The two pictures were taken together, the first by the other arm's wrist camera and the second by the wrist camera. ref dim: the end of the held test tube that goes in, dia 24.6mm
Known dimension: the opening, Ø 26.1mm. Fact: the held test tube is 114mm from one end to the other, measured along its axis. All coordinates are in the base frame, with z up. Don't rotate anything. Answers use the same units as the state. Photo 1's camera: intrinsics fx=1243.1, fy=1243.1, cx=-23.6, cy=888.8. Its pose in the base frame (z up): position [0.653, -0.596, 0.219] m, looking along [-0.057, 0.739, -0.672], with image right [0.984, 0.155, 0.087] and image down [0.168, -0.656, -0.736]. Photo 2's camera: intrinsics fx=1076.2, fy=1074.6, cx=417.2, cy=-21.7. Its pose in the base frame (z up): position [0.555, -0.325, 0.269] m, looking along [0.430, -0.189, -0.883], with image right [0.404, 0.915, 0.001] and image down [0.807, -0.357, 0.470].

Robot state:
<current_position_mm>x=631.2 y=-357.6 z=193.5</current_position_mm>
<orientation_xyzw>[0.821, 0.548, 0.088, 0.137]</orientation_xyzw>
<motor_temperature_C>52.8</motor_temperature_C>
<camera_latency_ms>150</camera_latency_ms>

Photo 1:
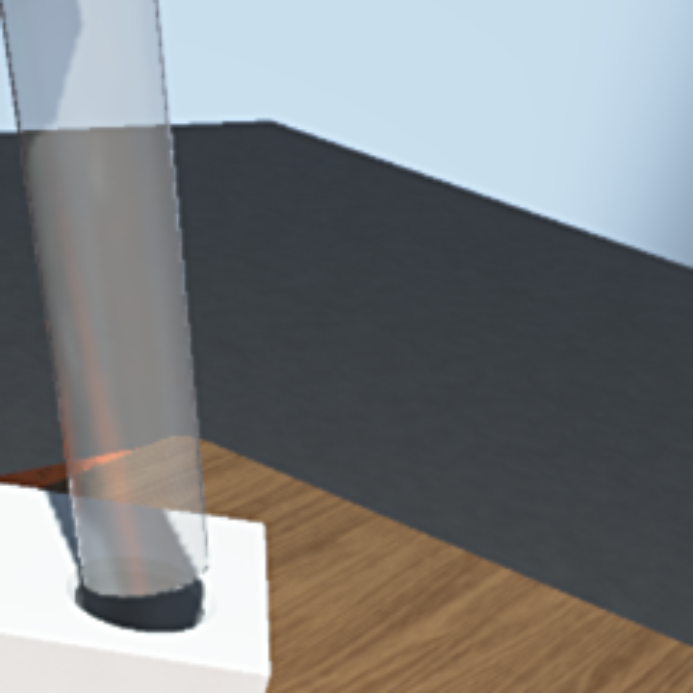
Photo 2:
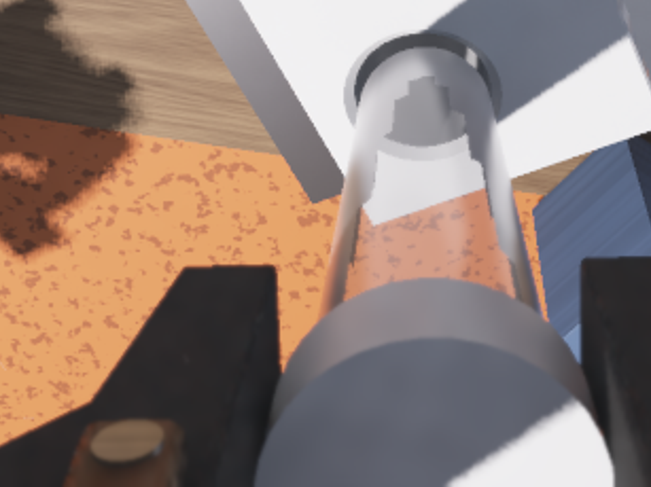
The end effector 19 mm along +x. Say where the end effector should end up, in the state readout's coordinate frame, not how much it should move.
x=650.2 y=-357.6 z=193.5
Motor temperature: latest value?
52.8 C
